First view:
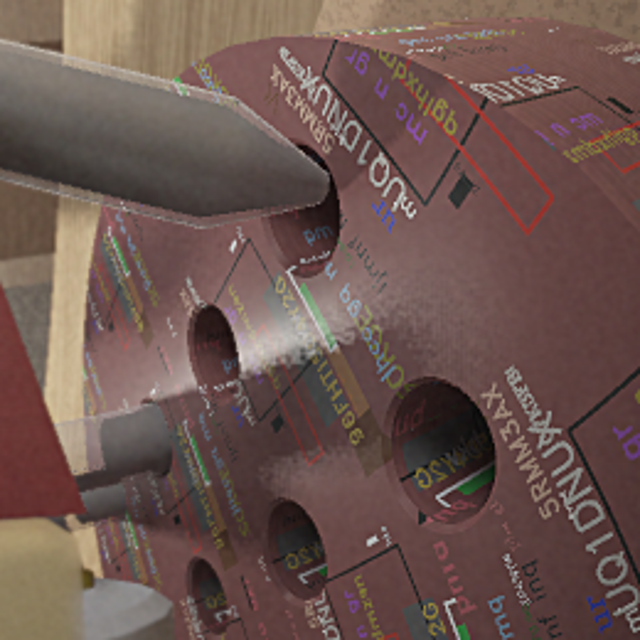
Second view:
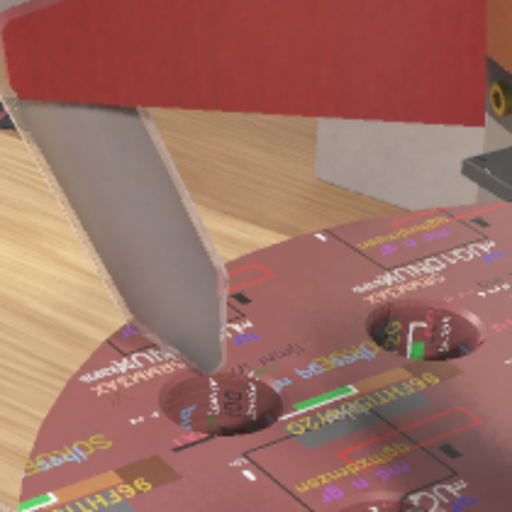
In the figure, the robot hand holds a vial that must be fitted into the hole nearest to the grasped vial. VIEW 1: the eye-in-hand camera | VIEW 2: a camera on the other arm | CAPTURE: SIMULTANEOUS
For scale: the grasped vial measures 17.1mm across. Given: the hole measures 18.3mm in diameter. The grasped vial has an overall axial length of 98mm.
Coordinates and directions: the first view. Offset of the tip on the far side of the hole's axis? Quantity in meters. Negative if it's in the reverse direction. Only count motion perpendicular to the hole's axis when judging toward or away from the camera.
-0.0081

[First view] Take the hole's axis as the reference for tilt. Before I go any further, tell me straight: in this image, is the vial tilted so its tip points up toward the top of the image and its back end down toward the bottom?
No

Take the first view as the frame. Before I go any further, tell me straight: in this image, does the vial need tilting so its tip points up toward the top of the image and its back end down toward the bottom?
Yes

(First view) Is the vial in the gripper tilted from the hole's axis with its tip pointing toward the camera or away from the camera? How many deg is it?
Toward, 11 deg

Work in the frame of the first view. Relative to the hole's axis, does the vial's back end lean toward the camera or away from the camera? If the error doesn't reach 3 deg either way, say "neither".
Away
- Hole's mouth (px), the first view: (296, 208)
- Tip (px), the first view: (321, 187)
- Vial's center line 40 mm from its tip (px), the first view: (33, 117)
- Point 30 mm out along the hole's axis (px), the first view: (105, 246)
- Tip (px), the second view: (212, 365)
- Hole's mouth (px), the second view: (223, 399)
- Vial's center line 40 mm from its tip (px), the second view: (108, 168)
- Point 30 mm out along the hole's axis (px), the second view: (229, 223)
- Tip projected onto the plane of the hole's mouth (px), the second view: (212, 371)
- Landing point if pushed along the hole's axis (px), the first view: (327, 186)
